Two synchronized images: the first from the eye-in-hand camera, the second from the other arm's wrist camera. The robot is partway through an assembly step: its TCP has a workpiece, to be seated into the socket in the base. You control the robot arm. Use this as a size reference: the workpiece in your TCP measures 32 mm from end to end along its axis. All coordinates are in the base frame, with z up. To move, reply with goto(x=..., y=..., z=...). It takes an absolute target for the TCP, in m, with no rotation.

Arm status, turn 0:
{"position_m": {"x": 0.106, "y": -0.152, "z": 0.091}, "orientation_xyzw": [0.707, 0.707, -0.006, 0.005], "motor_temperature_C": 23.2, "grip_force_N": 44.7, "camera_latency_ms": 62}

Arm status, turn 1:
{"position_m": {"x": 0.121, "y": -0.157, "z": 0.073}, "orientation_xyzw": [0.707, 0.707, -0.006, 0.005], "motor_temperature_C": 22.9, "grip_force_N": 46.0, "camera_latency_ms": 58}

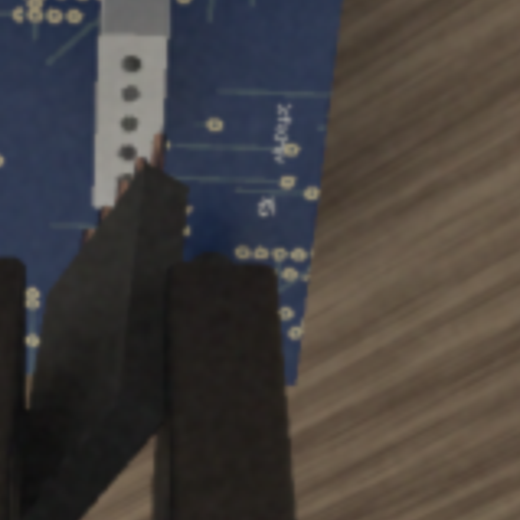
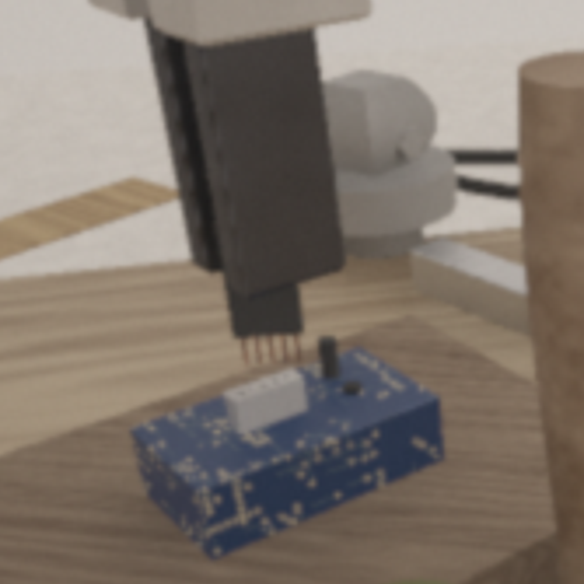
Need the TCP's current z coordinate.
0.073
